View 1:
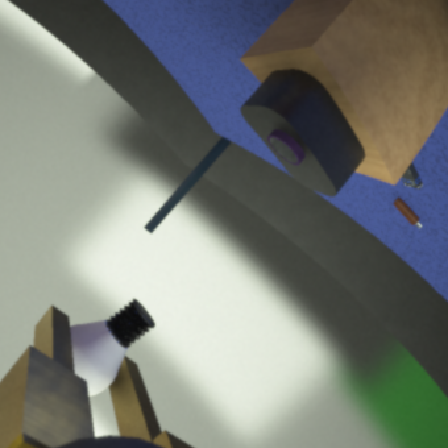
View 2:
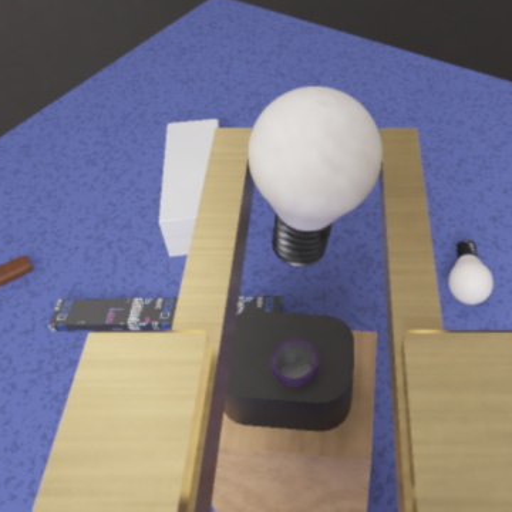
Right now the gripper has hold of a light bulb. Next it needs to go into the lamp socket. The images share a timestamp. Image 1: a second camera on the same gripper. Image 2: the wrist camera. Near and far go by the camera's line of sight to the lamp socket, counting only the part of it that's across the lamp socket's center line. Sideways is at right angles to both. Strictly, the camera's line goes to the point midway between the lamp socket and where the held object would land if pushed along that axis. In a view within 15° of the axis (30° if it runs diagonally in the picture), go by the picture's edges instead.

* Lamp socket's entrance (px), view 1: [283, 150]
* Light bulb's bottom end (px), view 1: [145, 311]
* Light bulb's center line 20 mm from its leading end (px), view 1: [104, 343]
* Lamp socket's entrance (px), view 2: [294, 359]
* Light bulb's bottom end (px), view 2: [299, 246]
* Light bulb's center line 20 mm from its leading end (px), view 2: [309, 190]
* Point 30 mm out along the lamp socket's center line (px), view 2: [290, 314]
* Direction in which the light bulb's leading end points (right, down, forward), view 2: [-0.16, 0.72, 0.67]
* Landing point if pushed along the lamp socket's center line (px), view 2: [311, 405]
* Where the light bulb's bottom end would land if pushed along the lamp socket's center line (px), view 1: [296, 141]
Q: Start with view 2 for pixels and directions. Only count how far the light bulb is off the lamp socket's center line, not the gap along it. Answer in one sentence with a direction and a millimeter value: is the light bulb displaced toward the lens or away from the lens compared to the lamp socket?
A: It is displaced 18.1 mm toward the lens.
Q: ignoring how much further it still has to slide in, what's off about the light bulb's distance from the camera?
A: it's too close
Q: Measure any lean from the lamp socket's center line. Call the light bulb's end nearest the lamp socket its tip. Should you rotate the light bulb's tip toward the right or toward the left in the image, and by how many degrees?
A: Toward the right, 9.3°
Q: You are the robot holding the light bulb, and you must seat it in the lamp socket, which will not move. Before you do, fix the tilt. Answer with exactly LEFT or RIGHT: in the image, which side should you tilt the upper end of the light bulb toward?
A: LEFT
